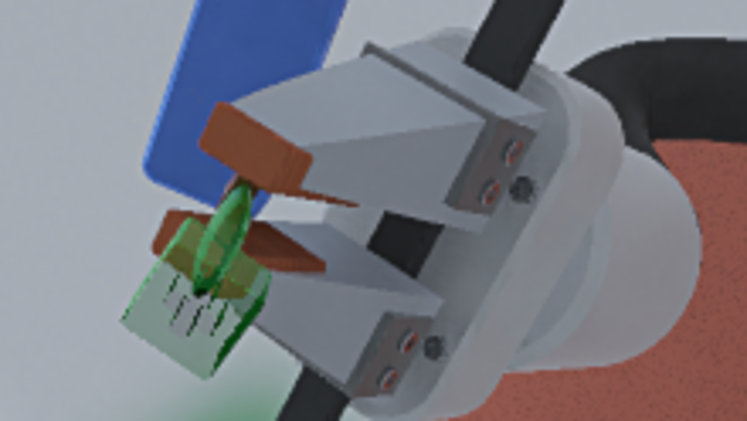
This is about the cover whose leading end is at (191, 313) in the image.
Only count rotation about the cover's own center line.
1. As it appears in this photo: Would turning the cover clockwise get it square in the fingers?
No
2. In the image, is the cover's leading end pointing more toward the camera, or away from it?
Toward
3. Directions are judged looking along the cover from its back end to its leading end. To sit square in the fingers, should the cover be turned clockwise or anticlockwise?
Clockwise
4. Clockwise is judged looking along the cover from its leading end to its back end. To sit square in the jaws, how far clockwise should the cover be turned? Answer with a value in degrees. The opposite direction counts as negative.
-9
